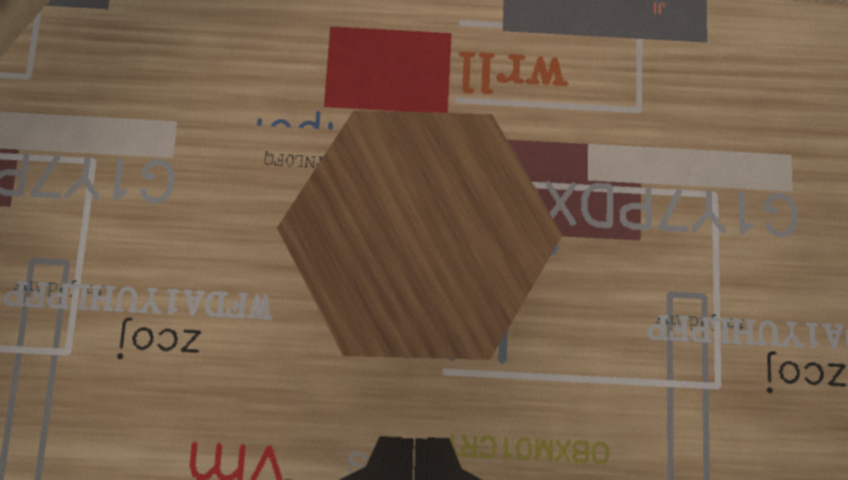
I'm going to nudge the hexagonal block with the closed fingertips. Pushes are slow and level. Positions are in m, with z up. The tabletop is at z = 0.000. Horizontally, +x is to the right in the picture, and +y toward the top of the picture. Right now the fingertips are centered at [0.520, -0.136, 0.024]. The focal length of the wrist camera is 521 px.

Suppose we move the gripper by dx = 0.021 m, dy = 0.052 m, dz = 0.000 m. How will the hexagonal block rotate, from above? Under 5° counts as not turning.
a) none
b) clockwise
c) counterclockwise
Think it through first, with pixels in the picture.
The push goes from [413, 461] to [506, 230].
In the picture, it goes mostly up.
The center of mass is at [419, 242].
The push's line passes right of the center of mass.
Pushing up, right of the center of mass, turns it counterclockwise.
Answer: c
